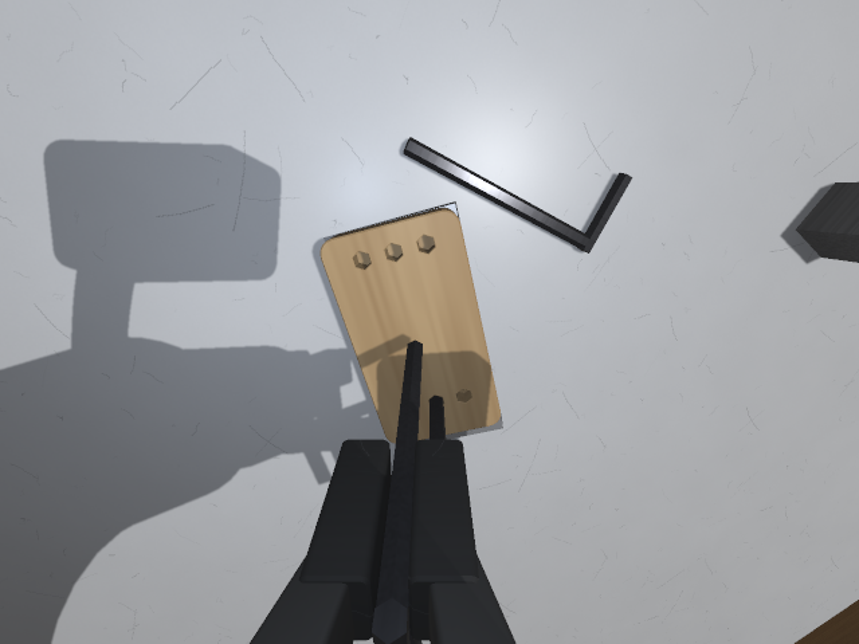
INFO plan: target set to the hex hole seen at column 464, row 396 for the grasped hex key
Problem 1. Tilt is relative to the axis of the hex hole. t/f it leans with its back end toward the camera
false

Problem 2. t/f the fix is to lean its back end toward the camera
true

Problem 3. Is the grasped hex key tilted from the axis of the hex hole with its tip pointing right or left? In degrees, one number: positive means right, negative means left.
+1

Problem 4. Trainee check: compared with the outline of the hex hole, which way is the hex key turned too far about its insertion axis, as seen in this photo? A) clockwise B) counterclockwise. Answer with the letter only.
A

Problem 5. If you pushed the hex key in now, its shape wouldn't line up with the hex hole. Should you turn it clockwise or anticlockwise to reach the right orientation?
Turn it anticlockwise.

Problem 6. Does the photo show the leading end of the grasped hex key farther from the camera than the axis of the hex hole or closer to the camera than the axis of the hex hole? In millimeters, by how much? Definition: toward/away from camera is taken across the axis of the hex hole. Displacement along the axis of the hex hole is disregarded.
closer, 26.6 mm

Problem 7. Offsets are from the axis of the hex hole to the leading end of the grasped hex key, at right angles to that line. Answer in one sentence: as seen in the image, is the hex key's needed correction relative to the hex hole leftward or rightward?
Its needed correction is rightward.

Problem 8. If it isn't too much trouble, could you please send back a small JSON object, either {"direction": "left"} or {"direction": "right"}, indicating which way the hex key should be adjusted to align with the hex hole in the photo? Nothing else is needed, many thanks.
{"direction": "right"}

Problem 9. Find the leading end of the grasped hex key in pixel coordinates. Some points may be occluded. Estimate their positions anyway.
[415, 346]

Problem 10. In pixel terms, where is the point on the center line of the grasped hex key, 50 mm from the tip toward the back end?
[404, 467]

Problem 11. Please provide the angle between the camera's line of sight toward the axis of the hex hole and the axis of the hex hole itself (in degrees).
34 deg

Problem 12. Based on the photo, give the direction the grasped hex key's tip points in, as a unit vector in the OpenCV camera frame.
[0.01, -0.49, 0.87]

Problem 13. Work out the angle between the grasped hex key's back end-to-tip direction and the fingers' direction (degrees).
7 deg

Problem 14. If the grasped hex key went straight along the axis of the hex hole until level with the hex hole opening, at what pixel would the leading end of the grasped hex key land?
[415, 337]

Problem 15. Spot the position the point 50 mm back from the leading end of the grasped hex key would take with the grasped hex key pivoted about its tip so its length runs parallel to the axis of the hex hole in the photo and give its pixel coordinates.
[407, 444]
